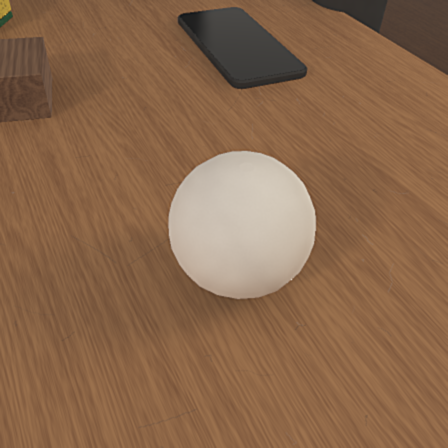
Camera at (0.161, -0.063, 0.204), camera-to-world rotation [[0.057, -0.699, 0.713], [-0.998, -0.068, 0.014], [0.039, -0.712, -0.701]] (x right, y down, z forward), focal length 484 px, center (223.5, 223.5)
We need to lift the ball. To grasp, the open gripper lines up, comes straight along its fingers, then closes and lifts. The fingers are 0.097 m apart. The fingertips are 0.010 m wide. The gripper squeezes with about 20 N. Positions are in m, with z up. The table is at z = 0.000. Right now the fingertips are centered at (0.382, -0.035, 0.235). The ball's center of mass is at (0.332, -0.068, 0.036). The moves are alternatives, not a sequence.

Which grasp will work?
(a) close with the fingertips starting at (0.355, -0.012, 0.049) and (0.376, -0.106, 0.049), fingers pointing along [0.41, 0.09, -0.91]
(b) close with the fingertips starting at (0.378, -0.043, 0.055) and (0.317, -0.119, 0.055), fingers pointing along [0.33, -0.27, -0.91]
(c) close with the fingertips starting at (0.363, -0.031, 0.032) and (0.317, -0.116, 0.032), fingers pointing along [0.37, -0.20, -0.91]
(c)
